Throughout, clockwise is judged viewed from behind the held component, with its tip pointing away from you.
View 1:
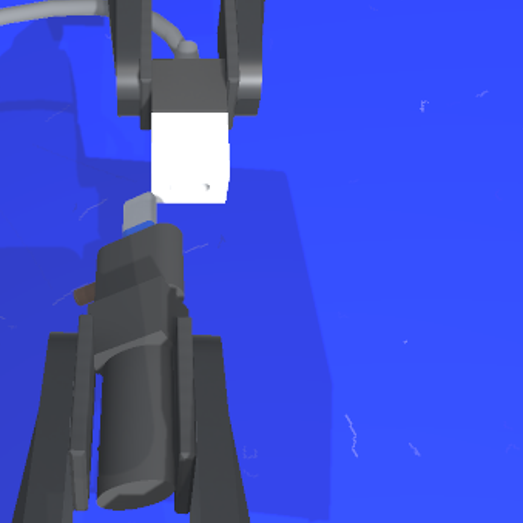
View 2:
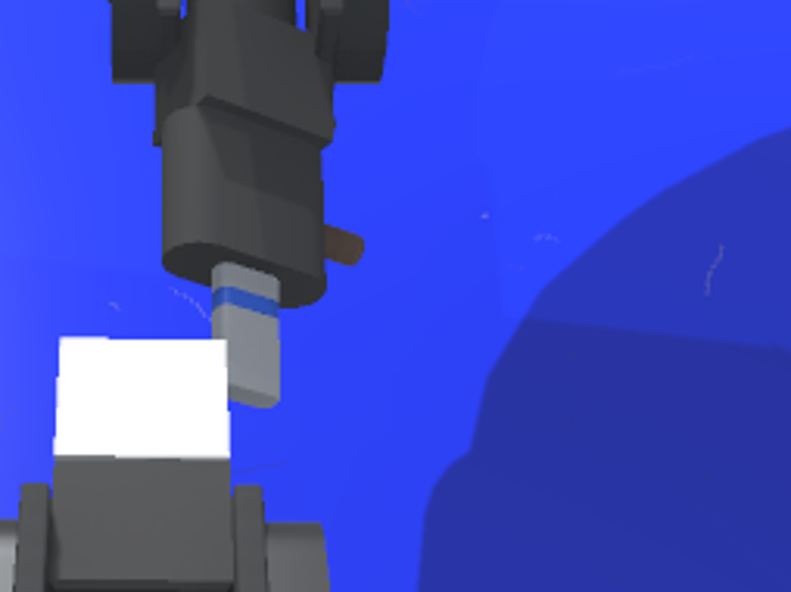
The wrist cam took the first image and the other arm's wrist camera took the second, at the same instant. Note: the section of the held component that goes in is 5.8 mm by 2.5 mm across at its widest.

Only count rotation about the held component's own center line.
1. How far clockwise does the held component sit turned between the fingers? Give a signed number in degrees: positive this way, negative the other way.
-31.4

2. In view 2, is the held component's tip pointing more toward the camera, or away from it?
toward
